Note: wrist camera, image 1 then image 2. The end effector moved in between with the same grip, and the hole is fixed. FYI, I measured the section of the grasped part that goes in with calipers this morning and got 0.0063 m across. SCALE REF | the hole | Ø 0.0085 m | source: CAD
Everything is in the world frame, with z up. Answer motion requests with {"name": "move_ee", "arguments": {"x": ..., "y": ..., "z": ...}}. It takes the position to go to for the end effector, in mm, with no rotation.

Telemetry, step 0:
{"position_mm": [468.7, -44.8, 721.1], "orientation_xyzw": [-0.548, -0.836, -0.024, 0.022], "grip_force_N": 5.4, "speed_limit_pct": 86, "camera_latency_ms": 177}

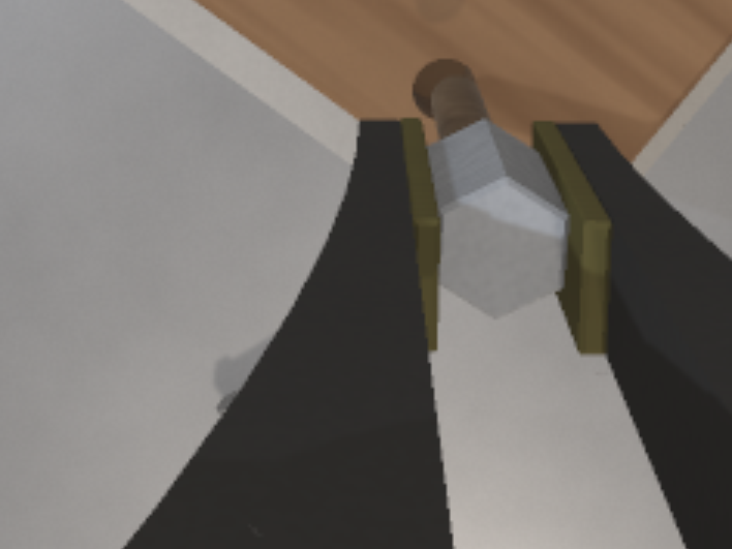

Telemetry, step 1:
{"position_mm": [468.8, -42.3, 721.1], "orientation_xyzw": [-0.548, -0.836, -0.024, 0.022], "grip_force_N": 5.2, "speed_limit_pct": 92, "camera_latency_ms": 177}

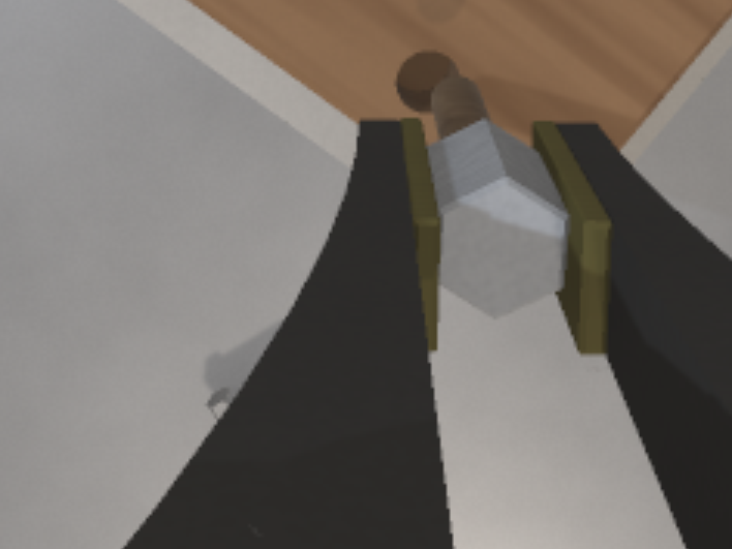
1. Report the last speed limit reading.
92%
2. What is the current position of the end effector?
[468.8, -42.3, 721.1]
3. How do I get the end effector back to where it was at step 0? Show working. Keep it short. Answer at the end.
Now at [468.8, -42.3, 721.1]
Move by [-0.1, -2.5, 0.0]
x: 468.8 - 0.1 = 468.7
y: -42.3 - 2.5 = -44.8
z: 721.1 + 0.0 = 721.1
=> {"name": "move_ee", "arguments": {"x": 468.7, "y": -44.8, "z": 721.1}}
